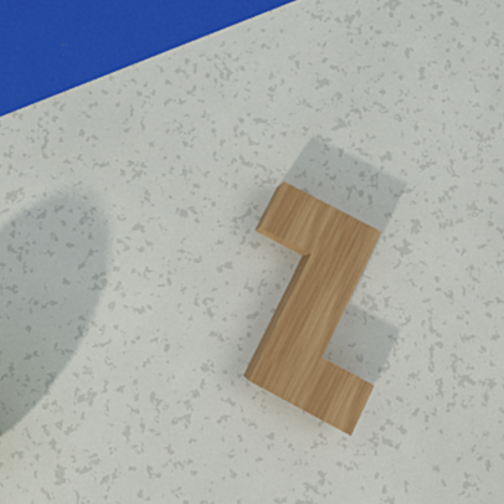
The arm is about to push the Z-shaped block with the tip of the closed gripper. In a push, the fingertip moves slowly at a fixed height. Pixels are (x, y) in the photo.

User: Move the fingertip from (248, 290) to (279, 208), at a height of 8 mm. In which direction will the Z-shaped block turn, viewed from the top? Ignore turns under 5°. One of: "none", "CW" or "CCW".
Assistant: CW
